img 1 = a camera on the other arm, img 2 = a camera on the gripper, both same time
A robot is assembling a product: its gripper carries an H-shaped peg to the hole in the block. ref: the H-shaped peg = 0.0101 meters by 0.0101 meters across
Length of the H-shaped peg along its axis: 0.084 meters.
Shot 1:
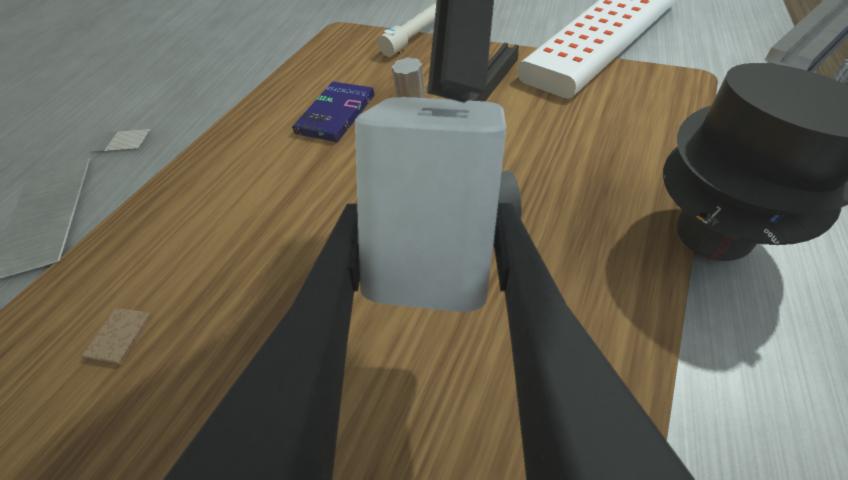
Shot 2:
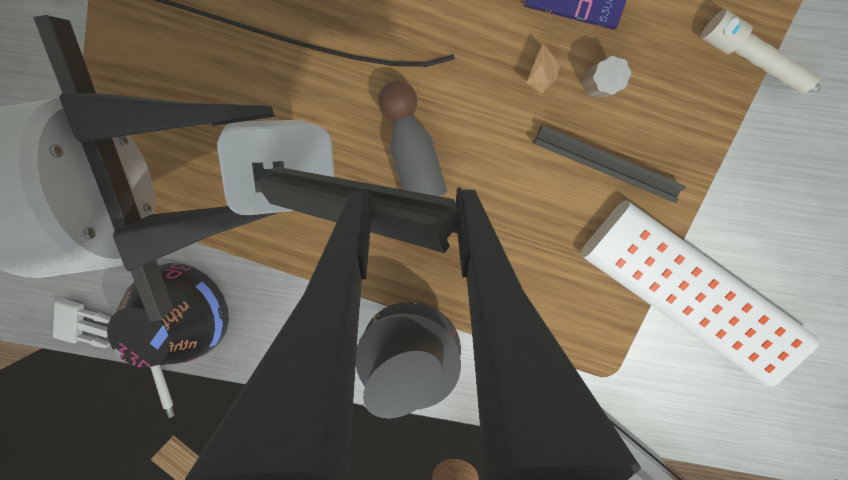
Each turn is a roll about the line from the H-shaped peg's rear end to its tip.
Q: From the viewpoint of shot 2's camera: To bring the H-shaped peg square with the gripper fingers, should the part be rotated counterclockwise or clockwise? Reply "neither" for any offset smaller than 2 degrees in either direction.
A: clockwise
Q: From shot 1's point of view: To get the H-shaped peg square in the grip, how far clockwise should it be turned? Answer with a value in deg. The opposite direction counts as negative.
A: -29.2
